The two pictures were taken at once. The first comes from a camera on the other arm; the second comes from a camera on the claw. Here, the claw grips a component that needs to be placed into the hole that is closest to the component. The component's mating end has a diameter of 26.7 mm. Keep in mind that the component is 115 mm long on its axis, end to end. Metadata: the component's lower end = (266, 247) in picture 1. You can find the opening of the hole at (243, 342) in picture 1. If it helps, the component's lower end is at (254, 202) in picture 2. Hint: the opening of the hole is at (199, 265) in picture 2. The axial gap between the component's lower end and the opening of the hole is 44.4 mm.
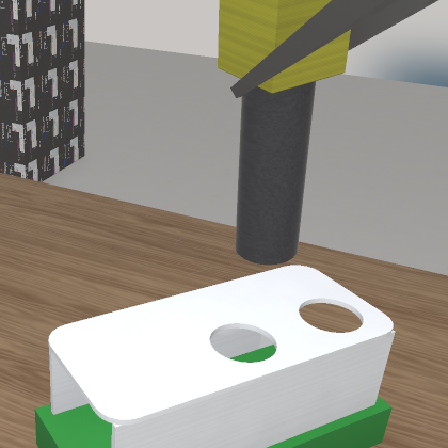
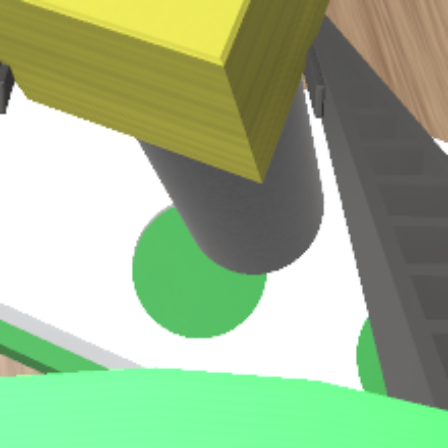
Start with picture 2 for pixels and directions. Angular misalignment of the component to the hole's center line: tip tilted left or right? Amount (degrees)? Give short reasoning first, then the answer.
Tip at (254, 202)
50 mm back along its center line: (219, 106)
If it were straight, that would be at (262, 105)
The difference has a component of 43.7 px left
At about 6.53 px/mm, that's 43.7 / 6.53 = 6.7 mm
Its tail end leans asin(6.7 / 50) = 8° that way, so its tip points right
=> right, 8°
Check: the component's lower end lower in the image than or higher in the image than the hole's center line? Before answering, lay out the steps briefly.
Tip at (254, 202), hole at (199, 265)
Gap along the axis ≈ 44.4 mm
Pushed straight in, it lands at (248, 260)
Its miss has a component of 5.0 px toward the top of the picture
Scale that way ≈ 4.61 px/mm
Offset = 5.0 / 4.61 = 1.1 mm
=> higher
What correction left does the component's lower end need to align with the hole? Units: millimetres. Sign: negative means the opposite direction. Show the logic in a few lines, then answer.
Tip at (254, 202), hole at (199, 265)
Gap along the axis ≈ 44.4 mm
Pushed straight in, it lands at (248, 260)
Its miss has a component of 49.5 px right
Scale that way ≈ 4.46 px/mm
Offset = 49.5 / 4.46 = 11.1 mm
=> 11.1
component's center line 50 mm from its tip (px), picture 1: (274, 141)
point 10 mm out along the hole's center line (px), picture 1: (245, 324)
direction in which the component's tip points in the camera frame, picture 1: [0.07, 0.81, 0.59]
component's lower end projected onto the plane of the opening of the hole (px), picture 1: (253, 330)
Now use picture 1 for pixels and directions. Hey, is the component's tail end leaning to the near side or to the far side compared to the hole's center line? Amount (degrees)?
near side, 7°
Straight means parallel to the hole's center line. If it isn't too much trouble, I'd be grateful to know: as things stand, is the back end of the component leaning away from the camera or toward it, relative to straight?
Toward
